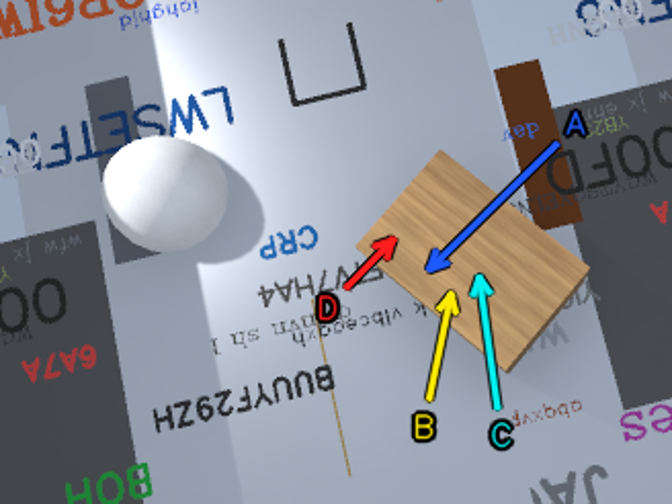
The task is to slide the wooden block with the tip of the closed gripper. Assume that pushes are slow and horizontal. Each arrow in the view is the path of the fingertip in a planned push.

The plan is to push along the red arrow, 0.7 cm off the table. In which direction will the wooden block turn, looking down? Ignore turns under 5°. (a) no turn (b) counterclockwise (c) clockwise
c
